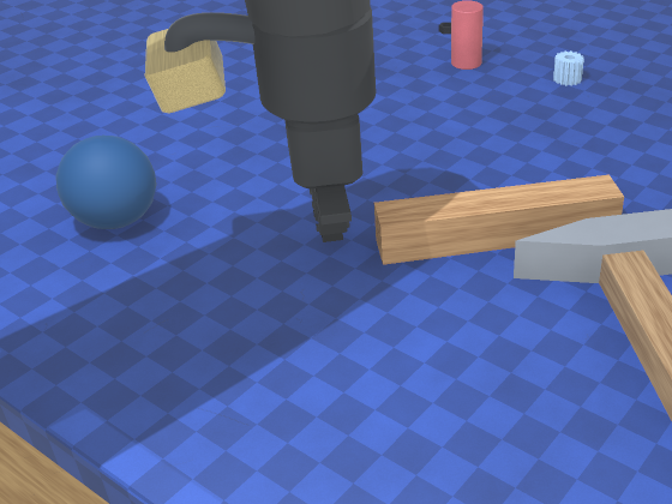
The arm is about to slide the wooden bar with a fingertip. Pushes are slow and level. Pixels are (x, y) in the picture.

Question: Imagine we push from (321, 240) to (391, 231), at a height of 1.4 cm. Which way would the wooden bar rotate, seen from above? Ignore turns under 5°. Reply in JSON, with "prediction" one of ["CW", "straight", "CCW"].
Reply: {"prediction": "straight"}
